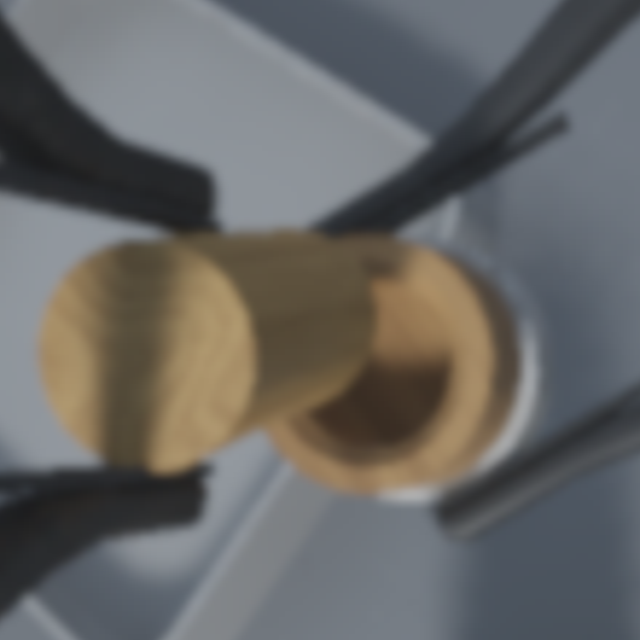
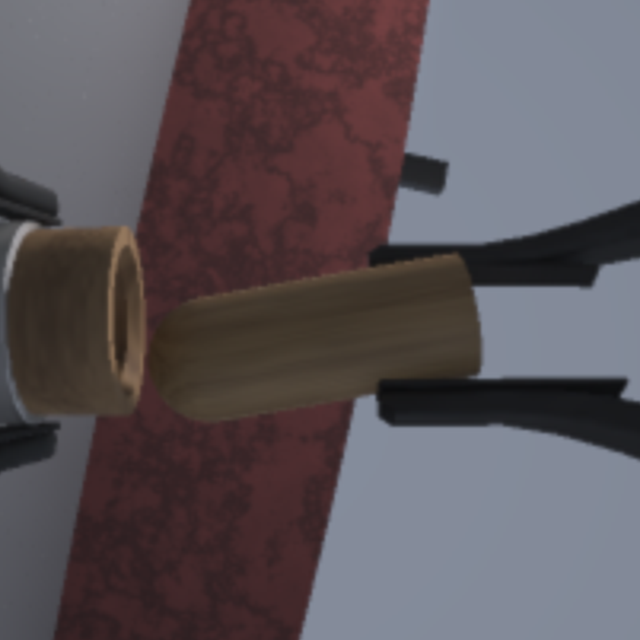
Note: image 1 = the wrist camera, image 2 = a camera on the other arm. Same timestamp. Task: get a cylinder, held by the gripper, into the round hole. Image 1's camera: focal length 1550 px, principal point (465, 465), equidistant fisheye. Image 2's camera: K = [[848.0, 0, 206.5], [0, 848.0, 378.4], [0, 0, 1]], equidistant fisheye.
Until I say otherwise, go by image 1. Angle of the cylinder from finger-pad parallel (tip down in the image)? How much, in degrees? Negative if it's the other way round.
-8
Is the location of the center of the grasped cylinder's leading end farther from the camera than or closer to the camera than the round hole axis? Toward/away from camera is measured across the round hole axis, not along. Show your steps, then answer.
Image 1: tip at (312, 311), round hole at (365, 363)
Image 2: tip at (151, 369), round hole at (128, 320)
Let g be the gap along the axis, d the offset away from image 1's camera, and s the offset downward in image 1
s ≈ -4.9 mm
In image 1 it looks 6.2 mm out along the axis: 0.34 g + 0.94 d + 0.04 s = 6.2
In image 2 it looks 3.3 mm out along the axis: 0.98 g + 0.14 d + 0.13 s = 3.3
Solving: g = 3.2 mm, d = 5.6 mm
Final answer: Farther
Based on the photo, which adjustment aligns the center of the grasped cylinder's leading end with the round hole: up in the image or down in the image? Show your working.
Tip at (312, 311), round hole at (365, 363)
Gap along the axis ≈ 3.1 mm
Pushed straight in, it lands at (323, 313)
Its miss has a component of 44.7 px up in the image
Scale that way ≈ 9.08 px/mm
Offset = 44.7 / 9.08 = 4.9 mm
Final answer: Down
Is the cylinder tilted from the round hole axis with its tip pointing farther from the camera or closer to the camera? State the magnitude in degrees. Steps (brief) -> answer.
Tip at (312, 311)
30 mm back along its center line: (219, 335)
If it were straight, that would be at (190, 291)
The difference has a component of 32.9 px closer to the camera
At about 9.87 px/mm, that's 32.9 / 9.87 = 3.3 mm
Its rear end leans asin(3.3 / 30) = 6° that way, so its tip points farther from the camera
Final answer: Farther, 6°
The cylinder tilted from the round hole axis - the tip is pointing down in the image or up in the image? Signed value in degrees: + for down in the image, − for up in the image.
-7
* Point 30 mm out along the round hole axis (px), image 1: (253, 353)
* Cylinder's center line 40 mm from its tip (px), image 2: (413, 324)
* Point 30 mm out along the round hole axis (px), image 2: (329, 318)
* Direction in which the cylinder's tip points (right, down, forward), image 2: [-0.98, 0.17, 0.11]
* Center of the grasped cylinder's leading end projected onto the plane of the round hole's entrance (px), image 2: (130, 370)
